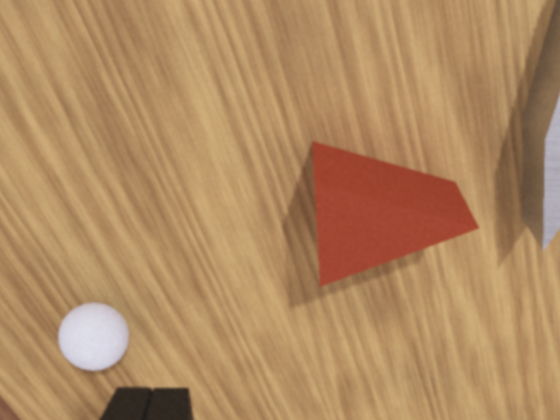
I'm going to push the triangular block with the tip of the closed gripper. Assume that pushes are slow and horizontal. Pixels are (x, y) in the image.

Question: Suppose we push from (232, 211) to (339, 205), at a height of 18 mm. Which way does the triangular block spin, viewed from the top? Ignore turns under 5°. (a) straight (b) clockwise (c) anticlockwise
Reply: a
